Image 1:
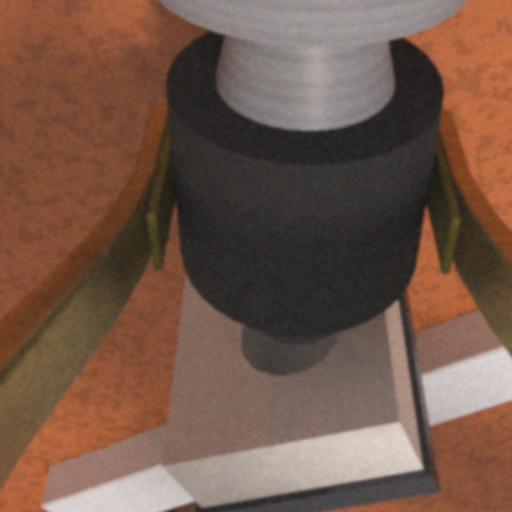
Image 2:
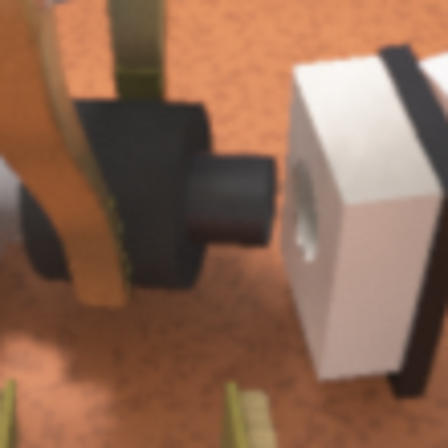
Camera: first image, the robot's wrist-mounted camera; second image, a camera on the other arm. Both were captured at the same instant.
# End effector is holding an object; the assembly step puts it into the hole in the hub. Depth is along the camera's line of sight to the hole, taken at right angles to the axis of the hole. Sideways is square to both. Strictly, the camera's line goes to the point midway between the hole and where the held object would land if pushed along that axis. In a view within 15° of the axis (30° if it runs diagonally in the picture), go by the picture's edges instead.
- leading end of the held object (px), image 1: (297, 301)
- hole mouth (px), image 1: (290, 323)
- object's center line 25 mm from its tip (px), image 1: (301, 195)
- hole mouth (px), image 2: (304, 210)
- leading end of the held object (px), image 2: (271, 202)
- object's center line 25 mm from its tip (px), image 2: (153, 195)
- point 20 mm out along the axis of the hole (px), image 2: (206, 222)
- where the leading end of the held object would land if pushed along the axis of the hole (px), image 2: (301, 198)
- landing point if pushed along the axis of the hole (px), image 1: (308, 320)
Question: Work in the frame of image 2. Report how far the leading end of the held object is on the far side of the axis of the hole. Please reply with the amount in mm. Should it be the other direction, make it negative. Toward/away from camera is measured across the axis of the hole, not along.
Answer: 2
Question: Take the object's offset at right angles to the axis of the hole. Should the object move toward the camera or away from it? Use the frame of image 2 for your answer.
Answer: toward
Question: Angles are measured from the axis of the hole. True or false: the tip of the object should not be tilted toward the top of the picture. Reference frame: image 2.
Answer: False
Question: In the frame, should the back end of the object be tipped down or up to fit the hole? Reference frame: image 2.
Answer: down
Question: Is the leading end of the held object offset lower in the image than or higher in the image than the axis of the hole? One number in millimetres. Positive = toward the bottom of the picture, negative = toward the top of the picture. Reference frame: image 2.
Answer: -2
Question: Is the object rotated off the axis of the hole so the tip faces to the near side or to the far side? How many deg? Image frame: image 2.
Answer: 18.1° to the near side
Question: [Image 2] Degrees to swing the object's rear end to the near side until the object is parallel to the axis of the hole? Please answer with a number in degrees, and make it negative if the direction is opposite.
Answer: 18.1
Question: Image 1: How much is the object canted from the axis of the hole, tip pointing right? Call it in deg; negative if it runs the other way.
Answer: -20.3
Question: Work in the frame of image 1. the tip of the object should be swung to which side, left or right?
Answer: right
